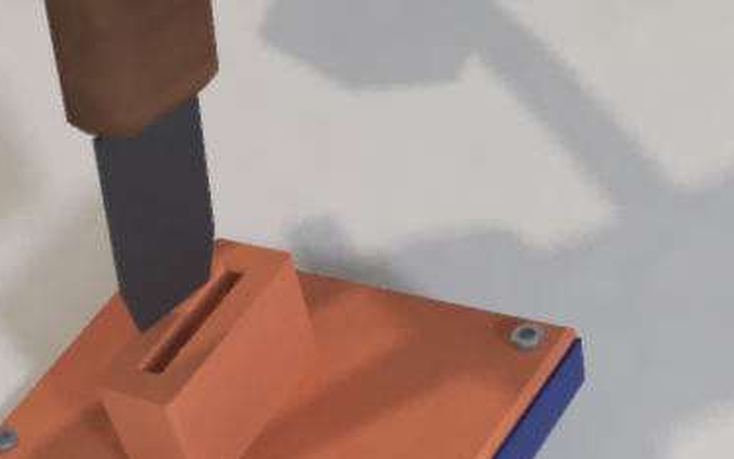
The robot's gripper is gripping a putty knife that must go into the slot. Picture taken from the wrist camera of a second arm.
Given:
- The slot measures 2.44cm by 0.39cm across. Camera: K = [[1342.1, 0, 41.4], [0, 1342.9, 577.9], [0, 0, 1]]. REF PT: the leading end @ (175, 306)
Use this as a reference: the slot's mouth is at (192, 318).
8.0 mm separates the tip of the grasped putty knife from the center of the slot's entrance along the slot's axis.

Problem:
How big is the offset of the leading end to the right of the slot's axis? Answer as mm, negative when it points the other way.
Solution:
-1.9
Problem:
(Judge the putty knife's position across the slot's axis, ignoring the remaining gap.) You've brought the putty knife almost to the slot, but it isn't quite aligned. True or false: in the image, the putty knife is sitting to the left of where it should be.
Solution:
True
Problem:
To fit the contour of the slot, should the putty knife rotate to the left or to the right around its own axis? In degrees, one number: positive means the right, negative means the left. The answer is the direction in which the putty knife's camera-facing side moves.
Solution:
0
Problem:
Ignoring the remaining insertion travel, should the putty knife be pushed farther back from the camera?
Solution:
Yes.
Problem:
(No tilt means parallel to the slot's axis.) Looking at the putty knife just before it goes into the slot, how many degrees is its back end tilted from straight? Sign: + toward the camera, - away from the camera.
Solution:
-8°
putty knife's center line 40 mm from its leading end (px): (137, 53)
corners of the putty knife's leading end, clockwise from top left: (139, 333), (206, 280), (209, 281), (143, 334)
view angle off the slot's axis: 51 deg
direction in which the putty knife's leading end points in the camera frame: [0.20, 0.74, 0.64]
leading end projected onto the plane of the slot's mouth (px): (189, 343)
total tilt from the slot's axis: 13 deg
